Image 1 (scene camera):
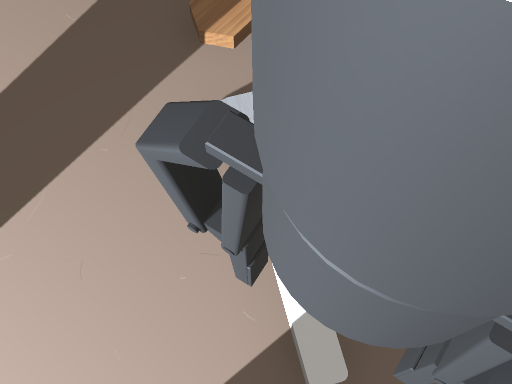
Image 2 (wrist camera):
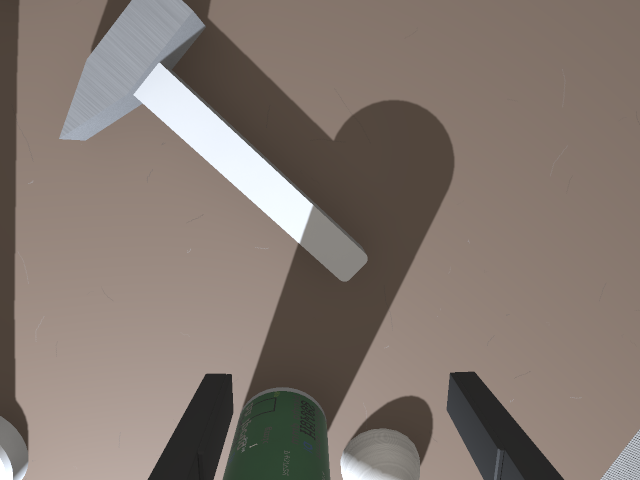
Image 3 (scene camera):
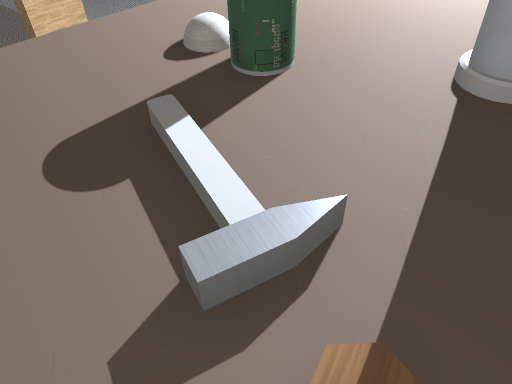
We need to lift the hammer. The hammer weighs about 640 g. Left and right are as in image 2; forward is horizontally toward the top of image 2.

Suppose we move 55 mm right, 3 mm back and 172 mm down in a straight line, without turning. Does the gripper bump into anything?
Yes
